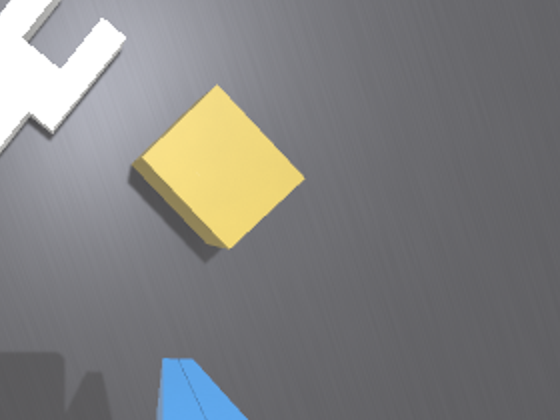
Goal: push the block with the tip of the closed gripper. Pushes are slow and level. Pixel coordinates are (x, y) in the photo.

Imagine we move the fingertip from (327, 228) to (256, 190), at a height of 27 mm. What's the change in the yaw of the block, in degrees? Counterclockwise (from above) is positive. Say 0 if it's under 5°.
0
